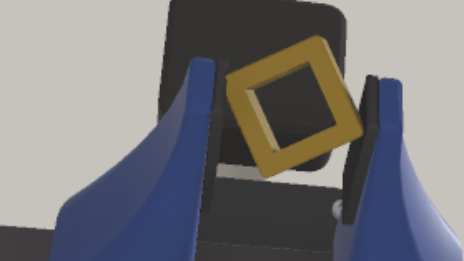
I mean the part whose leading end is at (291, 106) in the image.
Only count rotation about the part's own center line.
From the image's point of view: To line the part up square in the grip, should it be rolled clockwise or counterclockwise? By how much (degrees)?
clockwise, 30°

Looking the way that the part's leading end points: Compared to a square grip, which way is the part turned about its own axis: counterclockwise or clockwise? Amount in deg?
clockwise, 30°

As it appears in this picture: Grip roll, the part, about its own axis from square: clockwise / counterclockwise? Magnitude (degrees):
counterclockwise, 30°

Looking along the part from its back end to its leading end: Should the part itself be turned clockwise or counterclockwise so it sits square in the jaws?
counterclockwise
